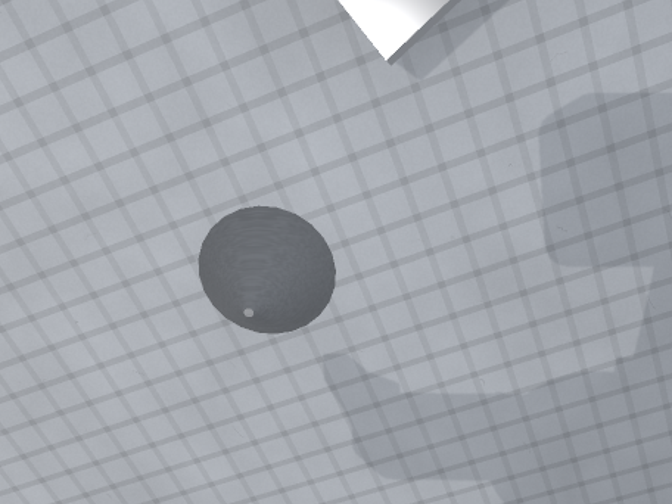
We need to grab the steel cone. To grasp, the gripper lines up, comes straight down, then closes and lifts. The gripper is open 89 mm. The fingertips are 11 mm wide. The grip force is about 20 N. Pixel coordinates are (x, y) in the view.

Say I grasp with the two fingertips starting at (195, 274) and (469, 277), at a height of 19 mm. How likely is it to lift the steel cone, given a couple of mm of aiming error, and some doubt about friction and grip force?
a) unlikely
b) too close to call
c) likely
b
